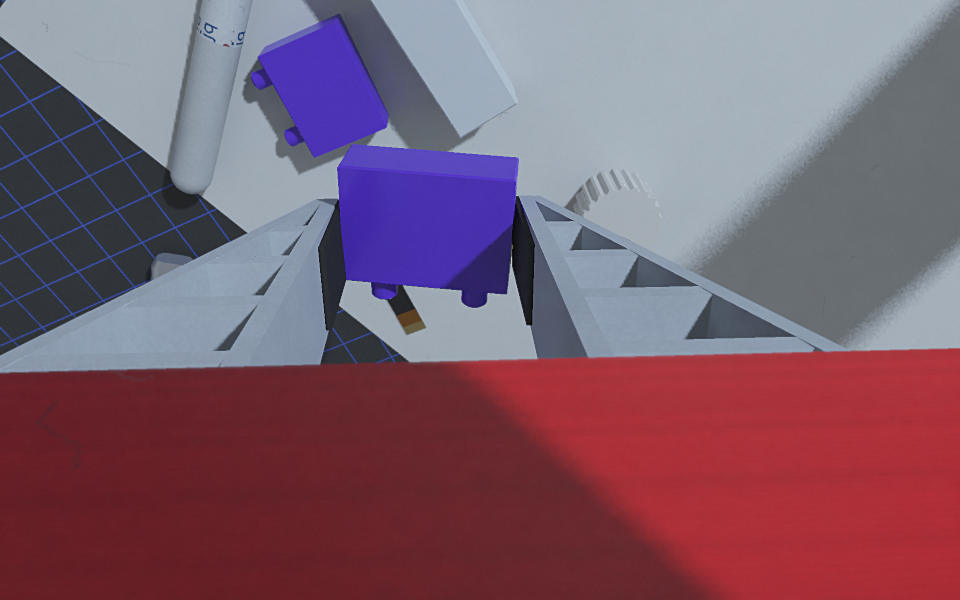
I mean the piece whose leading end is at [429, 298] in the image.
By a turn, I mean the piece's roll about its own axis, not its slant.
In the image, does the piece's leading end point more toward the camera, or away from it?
away

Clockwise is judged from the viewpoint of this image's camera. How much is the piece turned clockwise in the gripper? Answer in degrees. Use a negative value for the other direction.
8

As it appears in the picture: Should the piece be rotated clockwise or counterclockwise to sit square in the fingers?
counterclockwise
